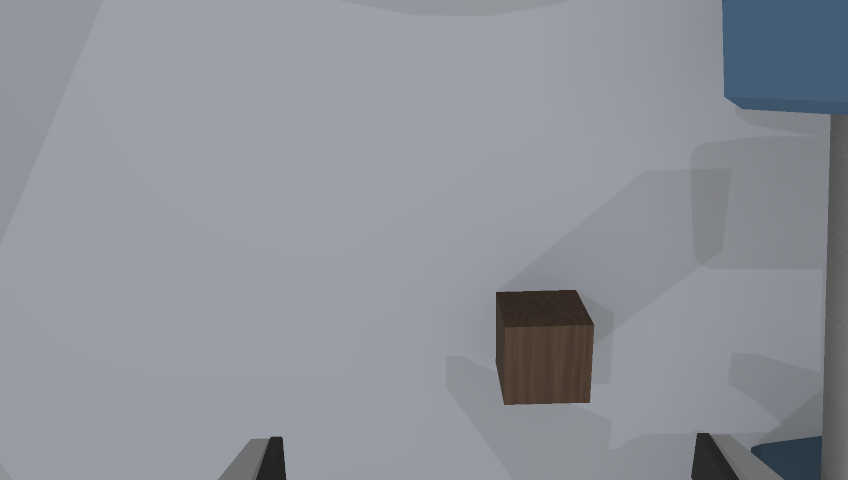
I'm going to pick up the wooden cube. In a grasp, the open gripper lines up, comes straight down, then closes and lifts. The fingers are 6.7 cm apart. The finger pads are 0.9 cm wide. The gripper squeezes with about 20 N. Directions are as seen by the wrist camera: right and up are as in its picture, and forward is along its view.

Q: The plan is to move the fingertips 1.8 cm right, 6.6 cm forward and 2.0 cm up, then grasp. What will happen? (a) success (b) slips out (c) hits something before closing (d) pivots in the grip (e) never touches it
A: a
